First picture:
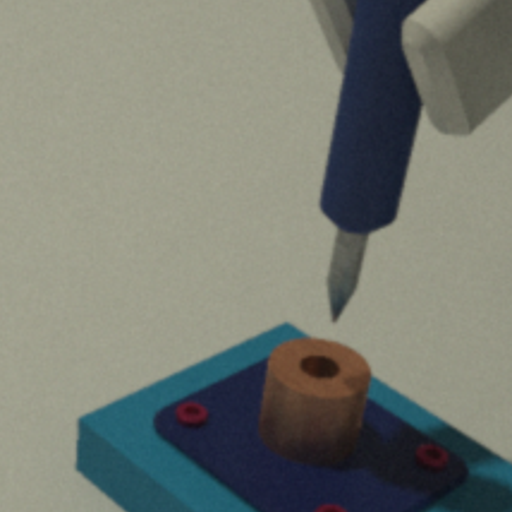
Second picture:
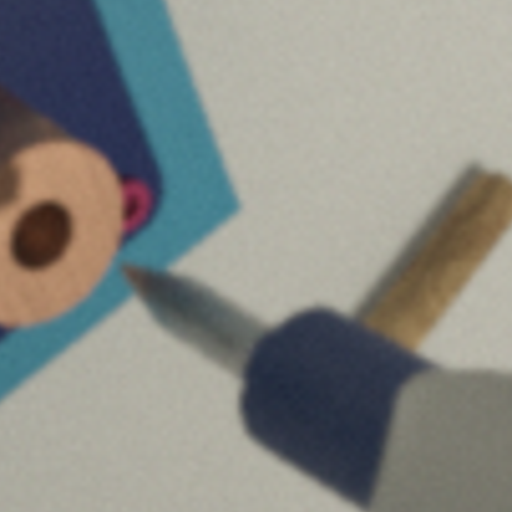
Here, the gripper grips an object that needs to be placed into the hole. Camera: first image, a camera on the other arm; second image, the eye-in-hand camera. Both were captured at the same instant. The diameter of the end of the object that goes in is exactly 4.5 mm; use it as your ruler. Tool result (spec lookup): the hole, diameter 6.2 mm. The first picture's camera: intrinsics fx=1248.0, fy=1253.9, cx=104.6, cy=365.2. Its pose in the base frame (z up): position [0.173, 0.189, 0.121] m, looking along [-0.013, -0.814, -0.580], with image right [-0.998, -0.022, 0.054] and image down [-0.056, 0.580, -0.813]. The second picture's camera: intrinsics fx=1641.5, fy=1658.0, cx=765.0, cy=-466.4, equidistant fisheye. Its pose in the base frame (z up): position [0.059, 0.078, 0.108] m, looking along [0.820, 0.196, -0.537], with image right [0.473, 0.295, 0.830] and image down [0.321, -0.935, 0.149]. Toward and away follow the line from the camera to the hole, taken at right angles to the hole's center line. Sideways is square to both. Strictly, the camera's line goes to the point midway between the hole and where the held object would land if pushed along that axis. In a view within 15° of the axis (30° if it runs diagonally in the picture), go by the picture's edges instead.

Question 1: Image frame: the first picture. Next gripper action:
Swing the object's back end 3° away from the camera, pivoting on its leading end. Move the object 0.8 mm left and 2.2 mm away from the camera. Then slide it straight in.
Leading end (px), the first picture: (334, 321)
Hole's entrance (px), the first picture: (320, 366)
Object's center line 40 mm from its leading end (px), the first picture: (388, 63)
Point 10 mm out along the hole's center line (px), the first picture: (330, 311)
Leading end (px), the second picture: (121, 266)
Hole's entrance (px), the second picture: (42, 235)
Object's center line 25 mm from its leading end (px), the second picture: (366, 418)
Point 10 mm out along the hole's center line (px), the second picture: (118, 296)
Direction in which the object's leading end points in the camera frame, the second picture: [-0.84, -0.10, 0.53]
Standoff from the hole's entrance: 9.8 mm
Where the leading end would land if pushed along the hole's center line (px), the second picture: (46, 208)
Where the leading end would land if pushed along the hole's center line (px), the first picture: (323, 376)
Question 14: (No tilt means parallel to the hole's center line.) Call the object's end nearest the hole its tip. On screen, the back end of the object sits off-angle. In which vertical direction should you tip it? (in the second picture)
Down
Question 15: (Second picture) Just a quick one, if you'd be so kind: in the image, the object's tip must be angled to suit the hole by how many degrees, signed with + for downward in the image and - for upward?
-2°
